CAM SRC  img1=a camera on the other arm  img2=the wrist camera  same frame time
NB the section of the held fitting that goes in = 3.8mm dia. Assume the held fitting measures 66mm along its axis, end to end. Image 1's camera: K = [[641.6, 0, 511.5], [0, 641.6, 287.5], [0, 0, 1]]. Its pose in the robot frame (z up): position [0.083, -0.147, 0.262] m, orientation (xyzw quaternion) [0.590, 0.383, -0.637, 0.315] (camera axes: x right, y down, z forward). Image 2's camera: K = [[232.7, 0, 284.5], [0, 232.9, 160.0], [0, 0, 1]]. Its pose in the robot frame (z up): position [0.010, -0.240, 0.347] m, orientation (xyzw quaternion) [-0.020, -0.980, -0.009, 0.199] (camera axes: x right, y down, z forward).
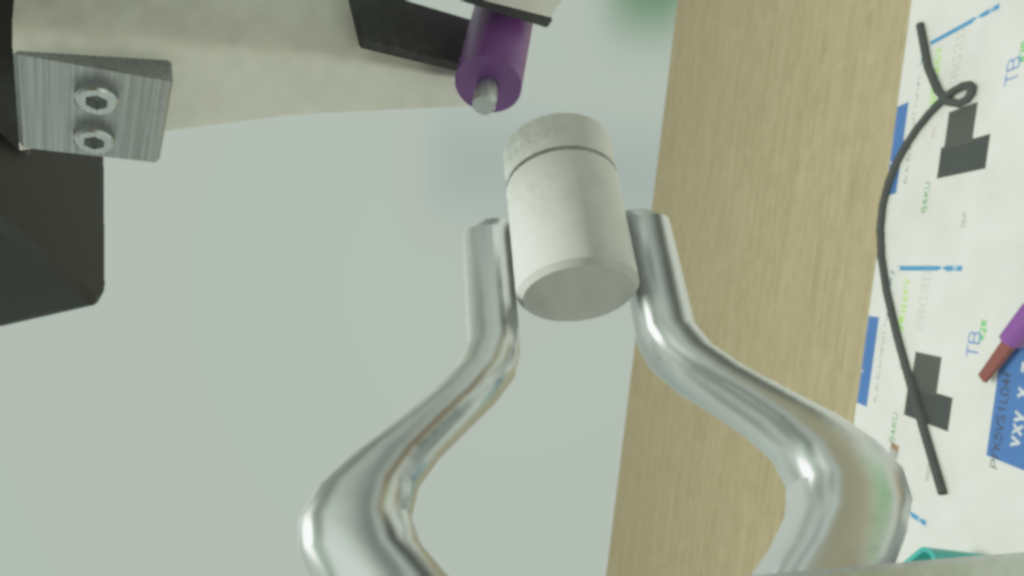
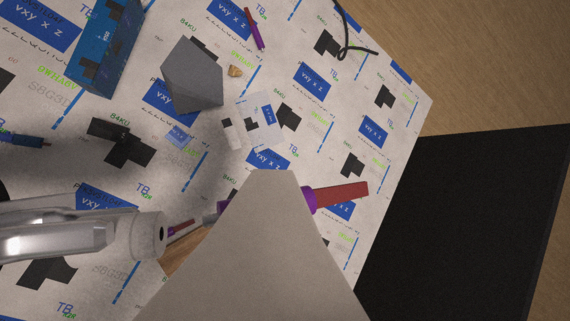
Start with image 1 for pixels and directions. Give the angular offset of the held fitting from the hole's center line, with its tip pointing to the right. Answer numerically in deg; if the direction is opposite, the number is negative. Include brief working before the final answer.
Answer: Tip at (483, 105)
20 mm back along its center line: (499, 32)
If it were straight, that would be at (477, 24)
The difference has a component of 21.3 px to the right
At about 5.65 px/mm, that's 21.3 / 5.65 = 3.8 mm
Its tail end leans asin(3.8 / 20) = 11° that way, so its tip points to the left
Final answer: -11
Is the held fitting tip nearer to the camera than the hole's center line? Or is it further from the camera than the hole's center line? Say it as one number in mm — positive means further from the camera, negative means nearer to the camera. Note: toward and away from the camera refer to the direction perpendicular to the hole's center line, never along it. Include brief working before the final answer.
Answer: Image 1: tip at (483, 105), hole at (556, 150)
Image 2: tip at (202, 222), hole at (161, 233)
Let g be the gap along the axis, d the offset away from image 1's camera, and s the offset to the right in image 1
s ≈ -10.3 mm
In image 1 it looks 8.8 mm out along the axis: 0.75 g - 0.66 d - 0.05 s = 8.8
In image 2 it looks -2.2 mm across the axis (down is positive): -0.99 d - 0.15 s = -2.2
Solving: g = 14.4 mm, d = 3.8 mm
Final answer: 3.8
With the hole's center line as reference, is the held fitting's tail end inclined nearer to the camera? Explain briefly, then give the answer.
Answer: Tip at (483, 105)
20 mm back along its center line: (499, 32)
If it were straight, that would be at (477, 24)
The difference has a component of 9.2 px further from the camera
At about 4.83 px/mm, that's 9.2 / 4.83 = 1.9 mm
Its tail end leans asin(1.9 / 20) = 5° that way, so its tip points nearer to the camera
Final answer: No
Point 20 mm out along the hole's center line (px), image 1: (542, 55)
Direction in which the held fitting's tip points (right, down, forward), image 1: [-0.12, 0.81, -0.57]
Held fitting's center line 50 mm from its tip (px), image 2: (335, 194)
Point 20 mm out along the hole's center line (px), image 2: (222, 227)
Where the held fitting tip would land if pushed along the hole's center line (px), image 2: (150, 227)
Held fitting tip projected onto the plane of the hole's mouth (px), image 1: (488, 175)
